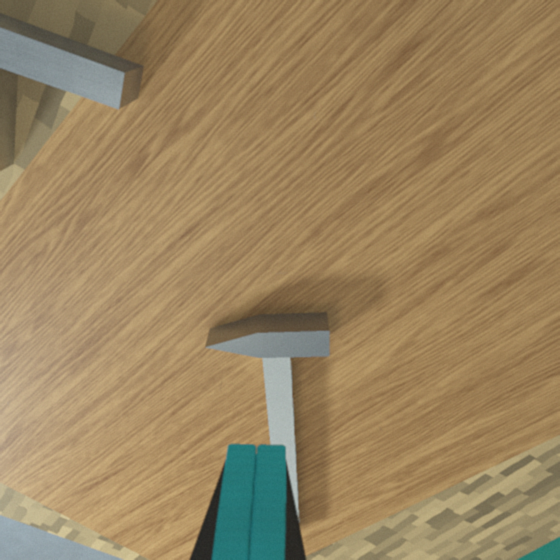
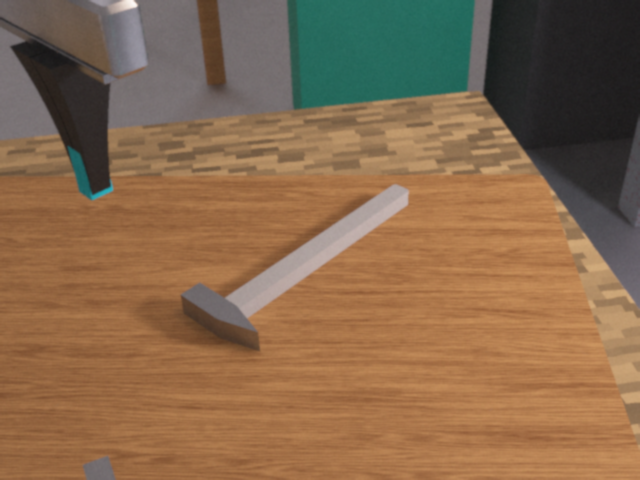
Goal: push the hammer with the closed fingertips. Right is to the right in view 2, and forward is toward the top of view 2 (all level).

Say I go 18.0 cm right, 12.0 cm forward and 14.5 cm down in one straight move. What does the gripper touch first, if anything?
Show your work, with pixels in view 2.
Path of the gripper's tip: [96, 191] to [352, 246]
Height above the table: 18.5 cm to 4.0 cm
Nothing is in the way.
Answer: Nothing
